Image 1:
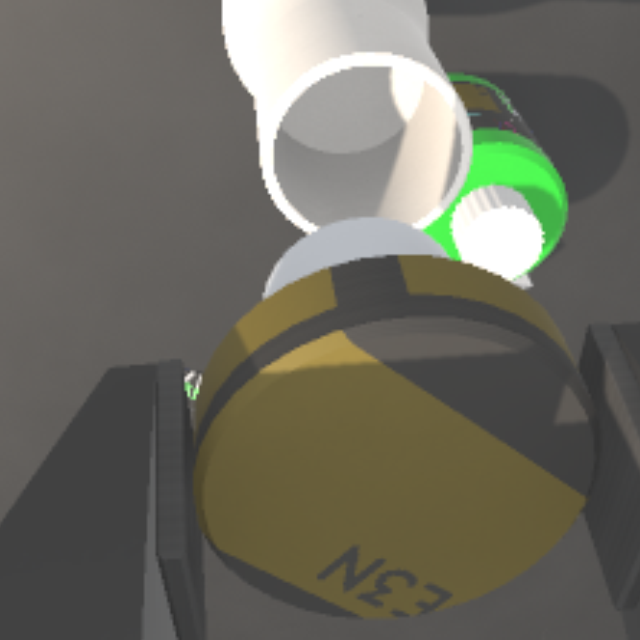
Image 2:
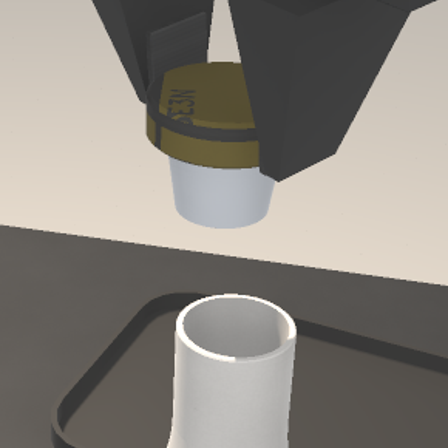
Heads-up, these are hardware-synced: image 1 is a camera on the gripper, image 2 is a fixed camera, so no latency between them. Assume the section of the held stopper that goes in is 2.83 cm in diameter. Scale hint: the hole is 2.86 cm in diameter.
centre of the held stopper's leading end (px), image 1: (362, 304)
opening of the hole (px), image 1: (368, 155)
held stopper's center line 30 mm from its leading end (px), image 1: (400, 482)
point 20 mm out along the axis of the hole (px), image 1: (388, 220)
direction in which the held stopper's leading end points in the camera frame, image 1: [-0.03, -0.63, 0.78]
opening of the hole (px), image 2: (236, 326)
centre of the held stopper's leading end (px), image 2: (221, 205)
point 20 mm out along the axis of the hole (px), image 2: (240, 262)
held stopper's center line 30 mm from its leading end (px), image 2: (227, 97)
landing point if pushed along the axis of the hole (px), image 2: (215, 319)
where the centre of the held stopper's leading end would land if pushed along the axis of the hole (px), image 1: (332, 172)

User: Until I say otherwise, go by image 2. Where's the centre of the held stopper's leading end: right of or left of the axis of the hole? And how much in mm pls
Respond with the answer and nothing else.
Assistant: left, 5.6 mm
